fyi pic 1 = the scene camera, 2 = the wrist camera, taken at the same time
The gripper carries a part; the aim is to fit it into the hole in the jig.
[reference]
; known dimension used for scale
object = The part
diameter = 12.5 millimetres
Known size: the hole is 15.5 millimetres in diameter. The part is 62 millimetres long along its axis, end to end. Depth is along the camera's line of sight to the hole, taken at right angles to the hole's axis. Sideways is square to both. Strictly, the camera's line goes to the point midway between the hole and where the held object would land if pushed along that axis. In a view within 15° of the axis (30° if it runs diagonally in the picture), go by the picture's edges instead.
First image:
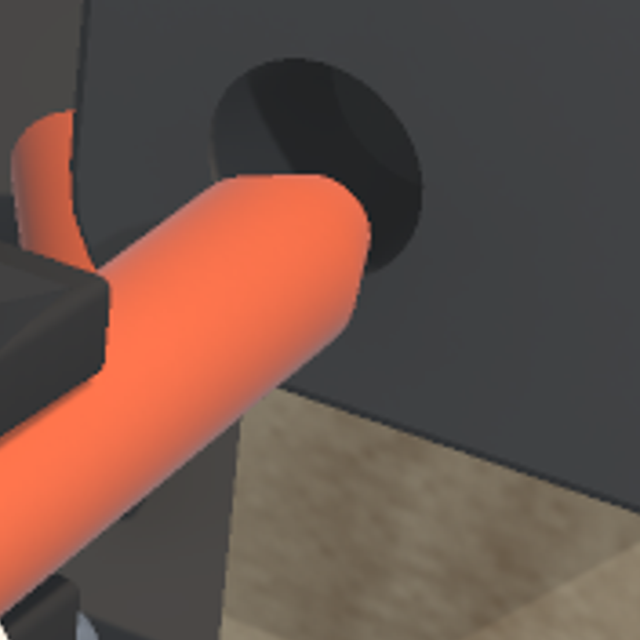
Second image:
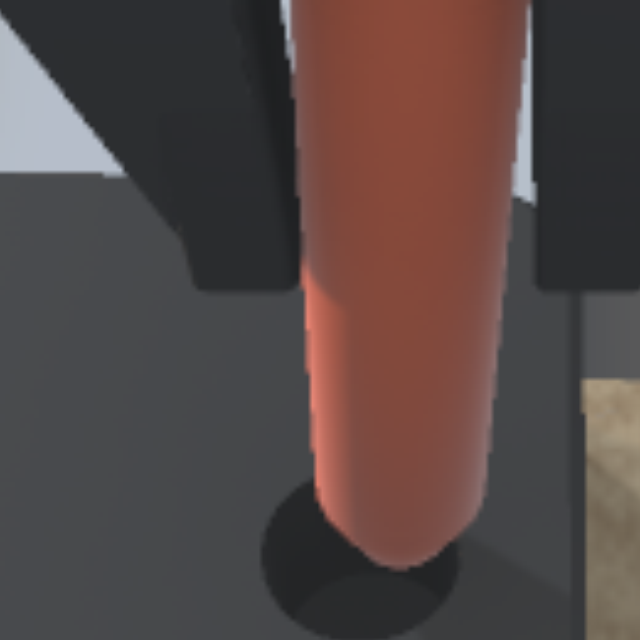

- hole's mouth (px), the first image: (313, 169)
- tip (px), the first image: (321, 223)
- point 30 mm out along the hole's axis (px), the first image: (90, 323)
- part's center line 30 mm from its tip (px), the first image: (95, 401)
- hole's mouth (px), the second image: (360, 552)
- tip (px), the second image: (400, 527)
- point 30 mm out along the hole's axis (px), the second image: (334, 327)
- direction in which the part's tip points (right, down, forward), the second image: [-0.07, 0.63, 0.77]
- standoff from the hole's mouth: 1 mm
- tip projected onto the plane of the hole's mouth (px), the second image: (400, 536)
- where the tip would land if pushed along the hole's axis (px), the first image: (330, 217)
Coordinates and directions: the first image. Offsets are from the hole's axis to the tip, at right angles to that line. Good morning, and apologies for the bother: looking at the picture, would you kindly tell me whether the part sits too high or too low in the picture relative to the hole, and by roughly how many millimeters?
Too low, by 3 mm
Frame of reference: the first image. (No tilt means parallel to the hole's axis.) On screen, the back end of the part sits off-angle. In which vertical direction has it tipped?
Down
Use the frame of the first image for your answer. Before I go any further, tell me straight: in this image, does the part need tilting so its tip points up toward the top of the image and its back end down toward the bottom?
No
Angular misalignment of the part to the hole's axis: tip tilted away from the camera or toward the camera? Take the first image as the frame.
toward
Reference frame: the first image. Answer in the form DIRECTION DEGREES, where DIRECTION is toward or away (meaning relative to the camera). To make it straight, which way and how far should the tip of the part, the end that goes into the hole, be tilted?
away 2
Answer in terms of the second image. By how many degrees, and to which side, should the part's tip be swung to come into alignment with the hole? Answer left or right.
2 degrees, right
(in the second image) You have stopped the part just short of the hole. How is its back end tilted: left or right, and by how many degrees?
Right, 2°
